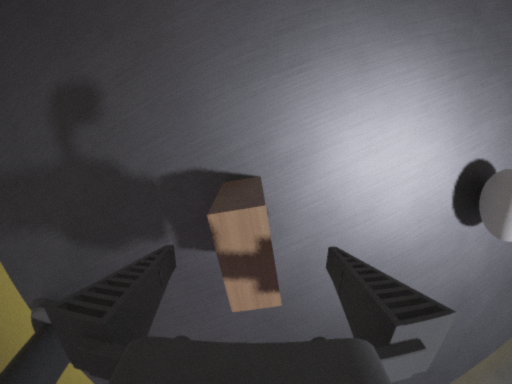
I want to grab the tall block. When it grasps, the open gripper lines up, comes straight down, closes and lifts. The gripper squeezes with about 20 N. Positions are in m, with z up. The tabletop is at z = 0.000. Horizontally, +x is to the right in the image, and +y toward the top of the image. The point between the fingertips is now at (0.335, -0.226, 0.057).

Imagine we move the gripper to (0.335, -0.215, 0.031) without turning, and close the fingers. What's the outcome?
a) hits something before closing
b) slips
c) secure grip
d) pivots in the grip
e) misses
c

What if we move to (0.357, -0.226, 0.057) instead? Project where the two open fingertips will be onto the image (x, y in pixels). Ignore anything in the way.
(214, 257) and (363, 255)

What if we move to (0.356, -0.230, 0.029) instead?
(218, 242) and (345, 241)

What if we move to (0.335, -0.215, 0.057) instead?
(173, 237) and (328, 239)

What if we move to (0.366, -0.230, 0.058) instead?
(229, 264) and (375, 260)

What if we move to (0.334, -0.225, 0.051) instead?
(176, 249) and (323, 251)

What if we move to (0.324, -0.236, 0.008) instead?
(180, 237) and (294, 239)

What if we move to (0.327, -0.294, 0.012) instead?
(190, 303) and (294, 304)

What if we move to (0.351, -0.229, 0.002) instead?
(216, 226) and (328, 226)
